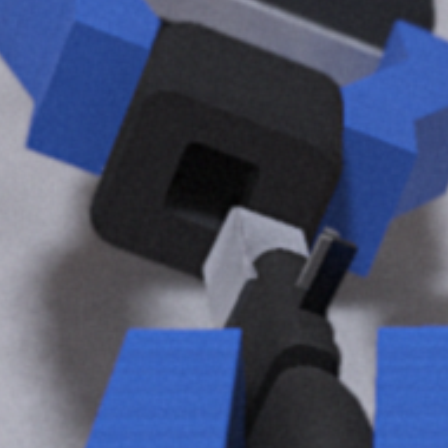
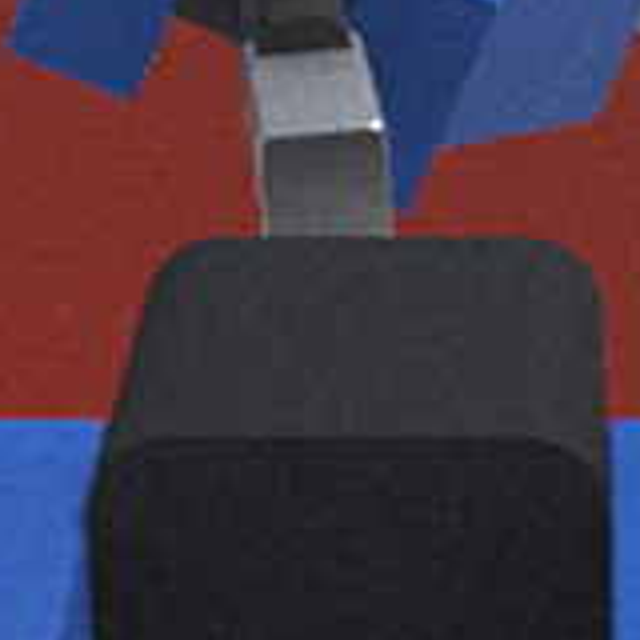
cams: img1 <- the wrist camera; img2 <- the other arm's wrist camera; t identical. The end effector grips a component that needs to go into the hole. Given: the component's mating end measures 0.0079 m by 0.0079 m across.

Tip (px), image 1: (253,250)
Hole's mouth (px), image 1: (211,188)
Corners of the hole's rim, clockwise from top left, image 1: (188,138), (264,167), (234,237), (159,209)
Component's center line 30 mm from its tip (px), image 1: (286,401)
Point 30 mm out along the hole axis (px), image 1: (188,297)
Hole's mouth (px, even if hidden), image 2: (387,397)
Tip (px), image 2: (326,188)
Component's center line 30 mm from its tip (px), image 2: (287,21)
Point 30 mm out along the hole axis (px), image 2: (410,184)
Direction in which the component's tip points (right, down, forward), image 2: [0.16, 0.33, -0.93]
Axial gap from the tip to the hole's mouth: 21.4 mm
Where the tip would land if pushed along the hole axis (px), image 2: (299,341)
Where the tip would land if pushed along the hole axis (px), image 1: (263,177)

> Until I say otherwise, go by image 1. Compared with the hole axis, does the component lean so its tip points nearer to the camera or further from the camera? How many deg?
Nearer, 2°

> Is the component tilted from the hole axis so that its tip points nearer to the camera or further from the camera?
Nearer

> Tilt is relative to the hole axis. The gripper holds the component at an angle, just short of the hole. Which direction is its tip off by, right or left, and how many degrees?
Left, 9 degrees

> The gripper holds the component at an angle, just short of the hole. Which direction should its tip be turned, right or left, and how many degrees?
Right, 9 degrees

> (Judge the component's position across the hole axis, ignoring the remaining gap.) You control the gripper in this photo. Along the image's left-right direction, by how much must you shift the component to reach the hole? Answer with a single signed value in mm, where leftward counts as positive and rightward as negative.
+5.4 mm

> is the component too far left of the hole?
no

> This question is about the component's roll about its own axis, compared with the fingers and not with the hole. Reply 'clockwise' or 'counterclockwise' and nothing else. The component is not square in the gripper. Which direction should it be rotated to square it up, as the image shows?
counterclockwise

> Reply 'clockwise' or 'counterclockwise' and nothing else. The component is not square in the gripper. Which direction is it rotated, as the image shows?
clockwise

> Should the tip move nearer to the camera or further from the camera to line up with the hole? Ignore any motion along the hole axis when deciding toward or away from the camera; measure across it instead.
Further

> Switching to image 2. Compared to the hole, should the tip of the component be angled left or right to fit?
Left.

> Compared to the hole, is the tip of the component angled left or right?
Right.

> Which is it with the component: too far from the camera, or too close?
Too close to the camera, 2.6 mm.

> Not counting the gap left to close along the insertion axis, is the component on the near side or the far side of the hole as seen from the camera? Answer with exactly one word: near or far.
near
